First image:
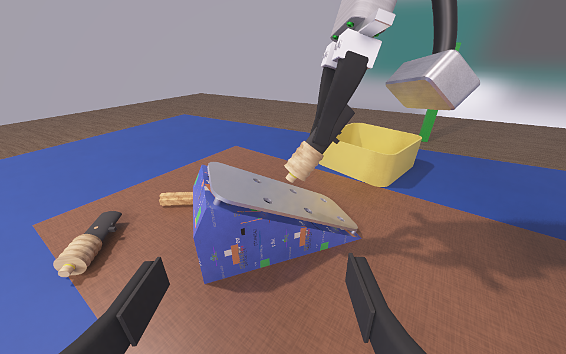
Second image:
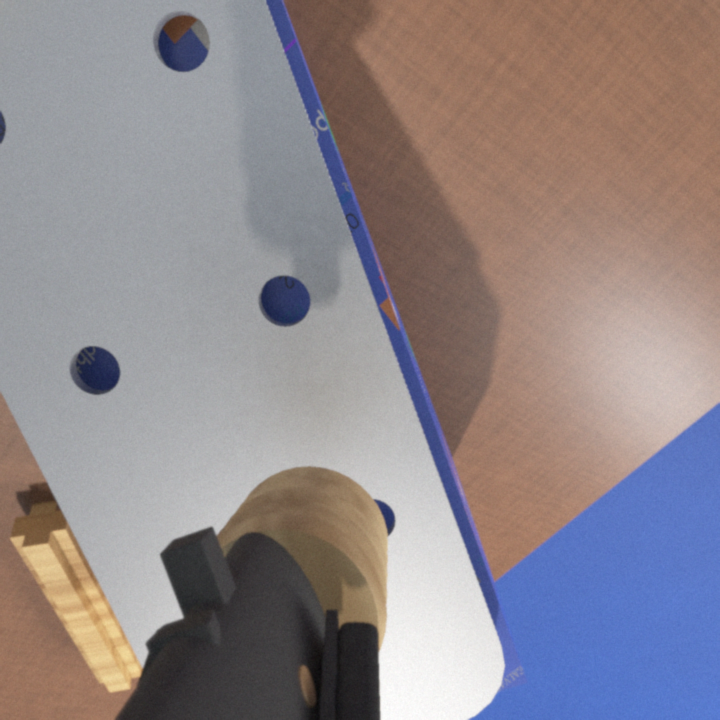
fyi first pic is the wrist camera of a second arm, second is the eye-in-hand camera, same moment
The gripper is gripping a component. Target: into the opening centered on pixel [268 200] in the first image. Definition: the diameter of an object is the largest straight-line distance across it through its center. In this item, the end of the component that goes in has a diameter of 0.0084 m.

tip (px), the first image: (289, 180)
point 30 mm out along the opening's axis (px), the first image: (283, 171)
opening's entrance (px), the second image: (371, 520)
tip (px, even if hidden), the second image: (315, 527)
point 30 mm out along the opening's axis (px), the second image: (373, 611)
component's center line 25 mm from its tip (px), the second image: (294, 586)
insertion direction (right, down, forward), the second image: [0.00, -0.25, 0.97]
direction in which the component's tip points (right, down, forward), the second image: [0.04, -0.07, 1.00]
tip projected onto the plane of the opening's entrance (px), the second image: (323, 471)
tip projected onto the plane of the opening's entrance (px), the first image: (278, 200)
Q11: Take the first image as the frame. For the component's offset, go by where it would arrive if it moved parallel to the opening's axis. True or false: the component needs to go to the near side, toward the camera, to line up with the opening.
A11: True
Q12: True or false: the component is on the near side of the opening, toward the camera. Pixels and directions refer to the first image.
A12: False
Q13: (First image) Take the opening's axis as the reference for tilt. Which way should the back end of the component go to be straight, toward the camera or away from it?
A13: Toward the camera, by 4.3°.
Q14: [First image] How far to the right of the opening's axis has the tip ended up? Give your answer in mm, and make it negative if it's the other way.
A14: +8.3
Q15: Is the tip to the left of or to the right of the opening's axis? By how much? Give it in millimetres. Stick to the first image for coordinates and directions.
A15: right, 8.3 mm
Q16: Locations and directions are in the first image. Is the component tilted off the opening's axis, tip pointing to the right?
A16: no
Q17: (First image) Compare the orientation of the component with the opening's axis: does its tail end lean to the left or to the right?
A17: right
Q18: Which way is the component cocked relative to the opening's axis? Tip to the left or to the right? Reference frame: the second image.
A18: right
